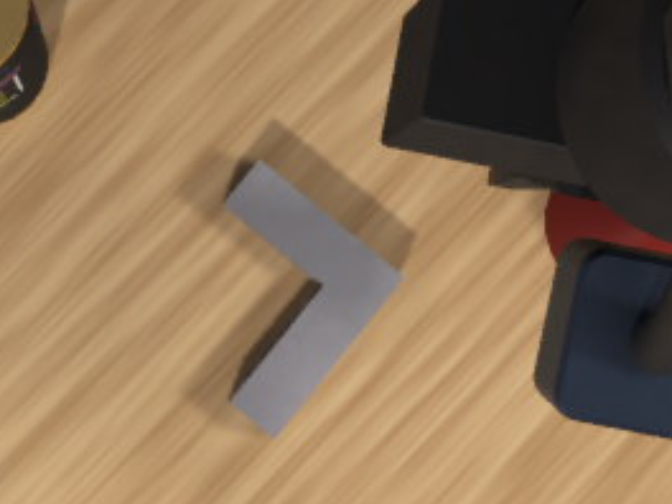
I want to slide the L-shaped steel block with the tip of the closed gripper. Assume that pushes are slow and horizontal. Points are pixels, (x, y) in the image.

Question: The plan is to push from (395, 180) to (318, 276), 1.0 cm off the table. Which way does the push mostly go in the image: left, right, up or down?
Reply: down

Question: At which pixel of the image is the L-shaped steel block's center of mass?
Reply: (305, 294)

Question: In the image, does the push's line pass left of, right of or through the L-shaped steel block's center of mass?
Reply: Through it

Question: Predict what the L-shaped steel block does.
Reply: It slides along with almost no turn.
